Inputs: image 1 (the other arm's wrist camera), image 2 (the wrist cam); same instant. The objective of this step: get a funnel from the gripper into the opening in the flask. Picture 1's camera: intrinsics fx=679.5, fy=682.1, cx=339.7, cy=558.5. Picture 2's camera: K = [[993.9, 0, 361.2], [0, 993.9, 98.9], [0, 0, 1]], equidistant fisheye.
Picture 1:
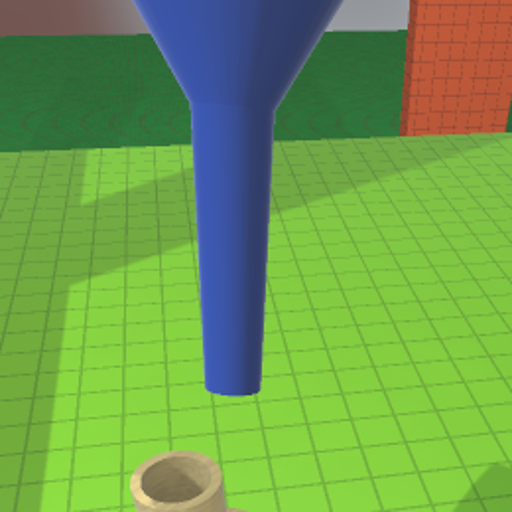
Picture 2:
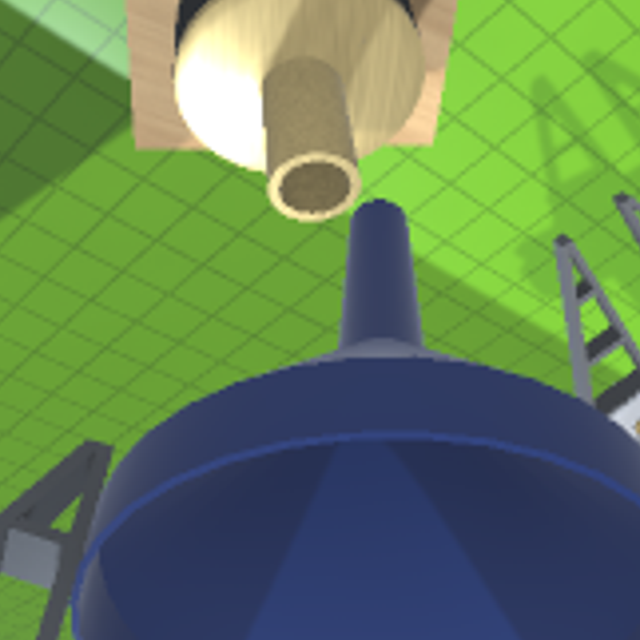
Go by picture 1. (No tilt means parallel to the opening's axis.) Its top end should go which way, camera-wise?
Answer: Toward the camera.
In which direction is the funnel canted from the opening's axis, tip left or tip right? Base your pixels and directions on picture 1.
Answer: Left
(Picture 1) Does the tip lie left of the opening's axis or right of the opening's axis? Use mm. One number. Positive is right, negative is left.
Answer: 13
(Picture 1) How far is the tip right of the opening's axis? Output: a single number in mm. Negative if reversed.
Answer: 13
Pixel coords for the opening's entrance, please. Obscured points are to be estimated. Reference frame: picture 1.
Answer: (176, 479)
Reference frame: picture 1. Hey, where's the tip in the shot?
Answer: (233, 387)
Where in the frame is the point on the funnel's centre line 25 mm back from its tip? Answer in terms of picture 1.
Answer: (233, 234)
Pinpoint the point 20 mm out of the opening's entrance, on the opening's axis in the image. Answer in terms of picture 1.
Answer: (158, 393)
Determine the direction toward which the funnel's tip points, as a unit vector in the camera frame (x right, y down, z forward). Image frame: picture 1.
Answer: [-0.08, 0.87, 0.50]
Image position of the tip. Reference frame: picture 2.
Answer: (378, 224)
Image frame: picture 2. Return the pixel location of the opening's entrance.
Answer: (315, 188)
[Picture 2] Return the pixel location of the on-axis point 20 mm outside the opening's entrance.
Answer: (325, 265)
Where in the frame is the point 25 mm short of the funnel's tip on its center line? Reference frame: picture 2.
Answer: (380, 305)
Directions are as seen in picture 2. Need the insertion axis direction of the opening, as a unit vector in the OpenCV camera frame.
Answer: [-0.13, -0.62, 0.77]
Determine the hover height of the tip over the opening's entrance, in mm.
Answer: 20
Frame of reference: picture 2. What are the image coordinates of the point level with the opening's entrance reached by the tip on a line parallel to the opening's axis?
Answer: (363, 148)
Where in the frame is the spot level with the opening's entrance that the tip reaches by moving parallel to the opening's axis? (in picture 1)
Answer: (242, 472)
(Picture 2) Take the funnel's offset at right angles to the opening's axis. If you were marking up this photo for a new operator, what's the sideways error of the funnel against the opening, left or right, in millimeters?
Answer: Right, 10 mm
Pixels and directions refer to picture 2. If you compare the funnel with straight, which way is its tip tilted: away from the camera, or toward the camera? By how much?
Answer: Away from the camera, 17.6 degrees
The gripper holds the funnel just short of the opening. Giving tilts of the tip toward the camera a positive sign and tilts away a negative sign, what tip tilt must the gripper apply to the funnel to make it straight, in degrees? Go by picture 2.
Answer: +17.6°
